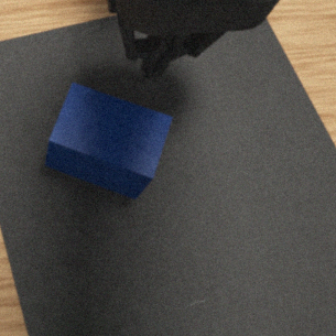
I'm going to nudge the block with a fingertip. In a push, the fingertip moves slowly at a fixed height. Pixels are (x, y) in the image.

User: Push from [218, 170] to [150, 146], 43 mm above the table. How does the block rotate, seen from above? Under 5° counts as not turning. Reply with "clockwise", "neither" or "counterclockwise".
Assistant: neither
